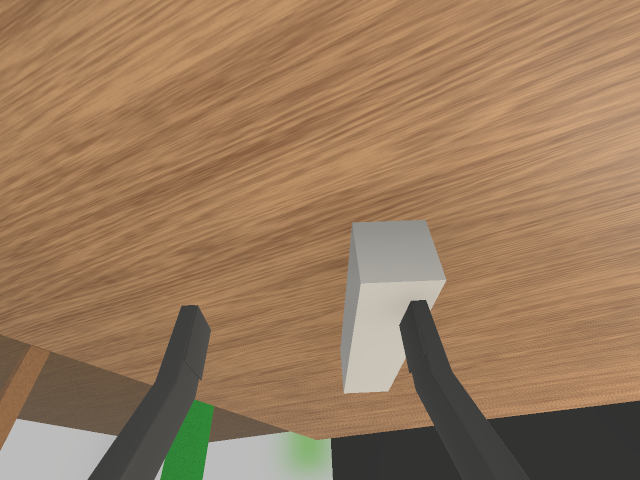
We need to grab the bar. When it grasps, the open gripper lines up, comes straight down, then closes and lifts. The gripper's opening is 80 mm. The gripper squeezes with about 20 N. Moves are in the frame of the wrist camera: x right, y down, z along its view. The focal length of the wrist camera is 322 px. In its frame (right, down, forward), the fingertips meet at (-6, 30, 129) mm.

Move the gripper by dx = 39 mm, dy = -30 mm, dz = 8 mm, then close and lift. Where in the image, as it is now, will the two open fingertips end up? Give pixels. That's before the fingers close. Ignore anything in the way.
(304, 242) and (490, 240)

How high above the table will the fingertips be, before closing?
8 mm

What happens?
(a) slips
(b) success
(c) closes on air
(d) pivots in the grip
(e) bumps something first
b
